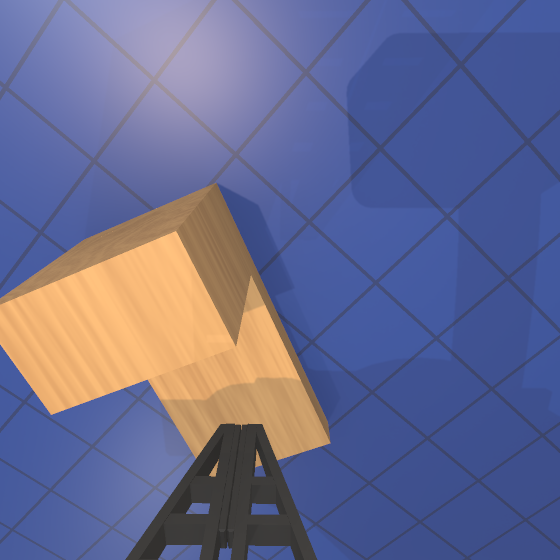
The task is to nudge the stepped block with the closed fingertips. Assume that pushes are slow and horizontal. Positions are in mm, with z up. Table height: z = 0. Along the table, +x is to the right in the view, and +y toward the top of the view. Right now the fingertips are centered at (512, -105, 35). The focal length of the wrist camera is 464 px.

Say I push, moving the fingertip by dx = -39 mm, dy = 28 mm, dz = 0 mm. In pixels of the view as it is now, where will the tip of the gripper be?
(39, 314)

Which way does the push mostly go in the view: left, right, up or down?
left

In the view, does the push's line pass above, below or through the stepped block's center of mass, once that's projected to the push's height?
Below it

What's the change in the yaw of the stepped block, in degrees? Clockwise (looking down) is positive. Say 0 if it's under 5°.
24

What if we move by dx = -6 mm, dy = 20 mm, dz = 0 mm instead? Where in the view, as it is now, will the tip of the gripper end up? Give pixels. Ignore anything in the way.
(209, 349)
